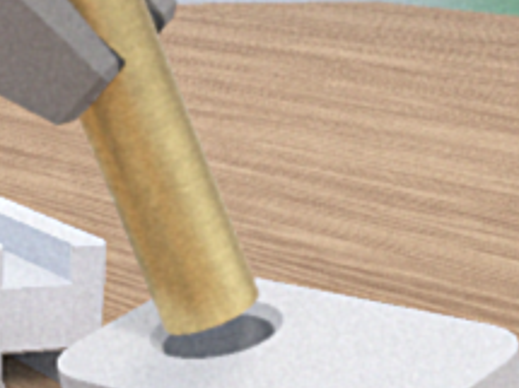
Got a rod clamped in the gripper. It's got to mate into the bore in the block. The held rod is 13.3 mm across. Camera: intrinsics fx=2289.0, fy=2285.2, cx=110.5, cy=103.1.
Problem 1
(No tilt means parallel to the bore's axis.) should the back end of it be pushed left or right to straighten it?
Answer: right
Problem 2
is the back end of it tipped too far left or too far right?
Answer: left
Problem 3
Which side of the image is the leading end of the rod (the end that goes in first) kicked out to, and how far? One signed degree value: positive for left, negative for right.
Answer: -11°
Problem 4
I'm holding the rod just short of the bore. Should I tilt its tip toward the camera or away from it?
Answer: Away from the camera.
